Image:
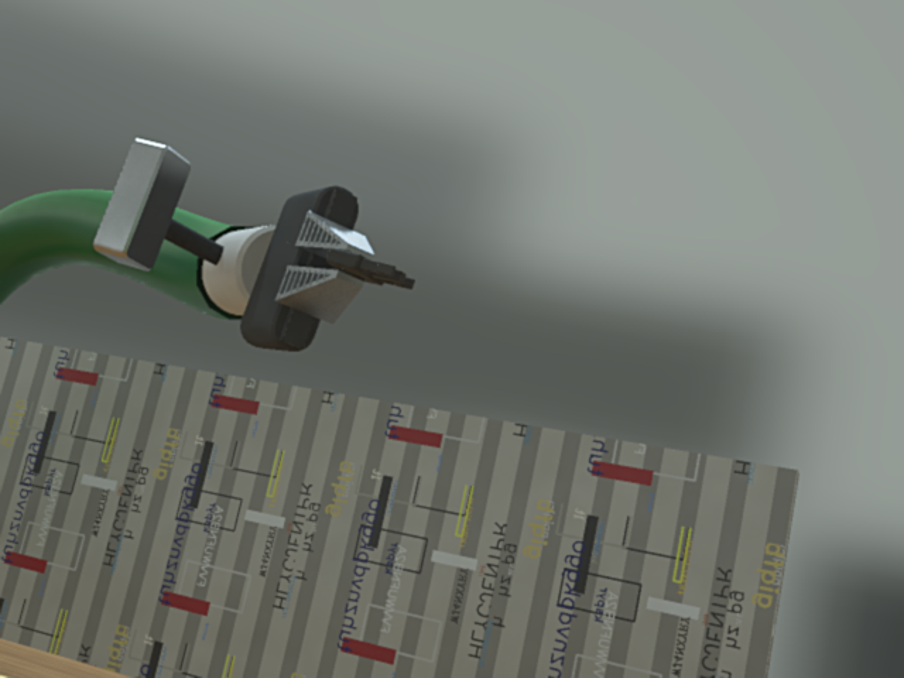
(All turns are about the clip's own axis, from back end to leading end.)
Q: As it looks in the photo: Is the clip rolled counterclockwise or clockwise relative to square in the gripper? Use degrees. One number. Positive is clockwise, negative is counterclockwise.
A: -1
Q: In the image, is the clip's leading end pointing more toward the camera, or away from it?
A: Toward
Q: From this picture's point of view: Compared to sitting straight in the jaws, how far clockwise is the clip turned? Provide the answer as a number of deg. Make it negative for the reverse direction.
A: -1
